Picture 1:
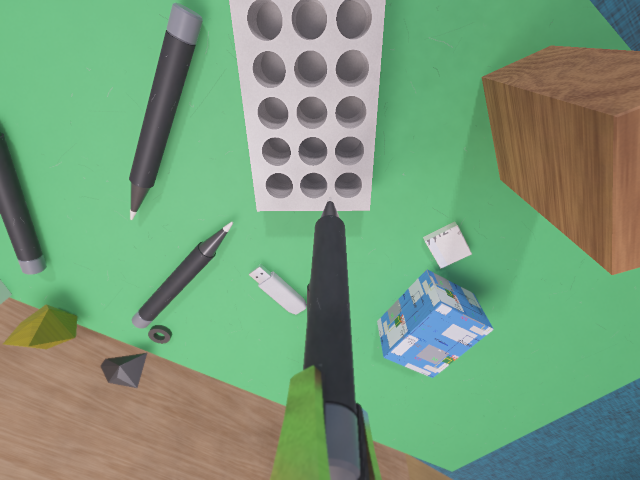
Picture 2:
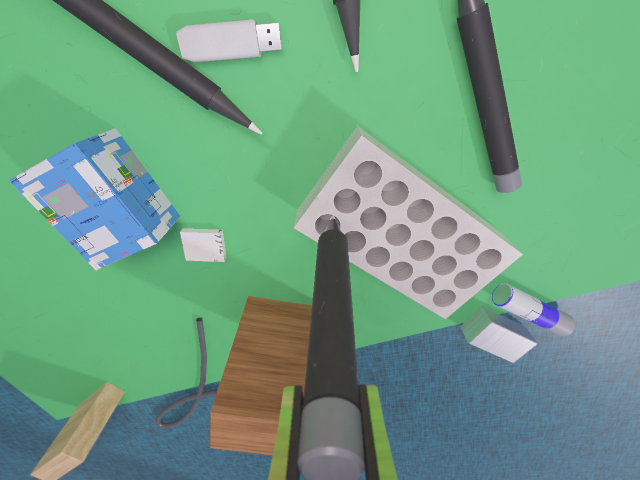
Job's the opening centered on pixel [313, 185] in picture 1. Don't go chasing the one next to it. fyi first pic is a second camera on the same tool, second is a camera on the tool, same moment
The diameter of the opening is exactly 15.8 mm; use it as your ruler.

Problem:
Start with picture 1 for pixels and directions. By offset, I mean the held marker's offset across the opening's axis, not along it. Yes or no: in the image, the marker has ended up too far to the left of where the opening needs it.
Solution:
No
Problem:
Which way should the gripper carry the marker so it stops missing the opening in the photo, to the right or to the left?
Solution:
It should carry it to the left.
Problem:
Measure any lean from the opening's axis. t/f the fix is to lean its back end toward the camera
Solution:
true
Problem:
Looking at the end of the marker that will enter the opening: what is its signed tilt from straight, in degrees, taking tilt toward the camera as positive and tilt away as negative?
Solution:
2°
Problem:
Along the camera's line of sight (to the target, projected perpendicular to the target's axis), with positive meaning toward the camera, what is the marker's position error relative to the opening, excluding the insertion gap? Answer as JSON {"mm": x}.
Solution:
{"mm": -3}
